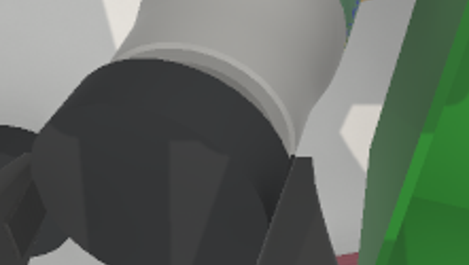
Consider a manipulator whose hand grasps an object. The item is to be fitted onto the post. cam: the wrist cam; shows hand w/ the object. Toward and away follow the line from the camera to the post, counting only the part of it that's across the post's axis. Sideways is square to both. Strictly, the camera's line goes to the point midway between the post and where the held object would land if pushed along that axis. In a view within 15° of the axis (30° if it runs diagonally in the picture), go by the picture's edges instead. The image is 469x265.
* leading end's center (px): [180, 155]
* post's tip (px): [193, 131]
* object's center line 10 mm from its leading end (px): [157, 191]
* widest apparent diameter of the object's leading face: 240 px
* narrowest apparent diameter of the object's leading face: 159 px
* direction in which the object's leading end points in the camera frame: [0.21, -0.63, 0.75]
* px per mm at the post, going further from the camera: 3.9
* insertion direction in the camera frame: [0.12, -0.63, 0.77]
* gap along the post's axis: 6.7 mm
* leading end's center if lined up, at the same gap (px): [182, 154]
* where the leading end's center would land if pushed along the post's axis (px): [191, 132]
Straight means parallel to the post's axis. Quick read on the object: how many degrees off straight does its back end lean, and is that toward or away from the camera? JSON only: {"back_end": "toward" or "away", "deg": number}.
{"back_end": "away", "deg": 2.8}
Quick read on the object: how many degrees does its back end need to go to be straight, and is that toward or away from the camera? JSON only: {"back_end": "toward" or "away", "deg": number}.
{"back_end": "toward", "deg": 2.8}
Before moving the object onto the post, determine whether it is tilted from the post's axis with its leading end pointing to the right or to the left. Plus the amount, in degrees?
right, 4.4 deg
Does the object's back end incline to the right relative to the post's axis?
no
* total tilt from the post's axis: 5.2 deg
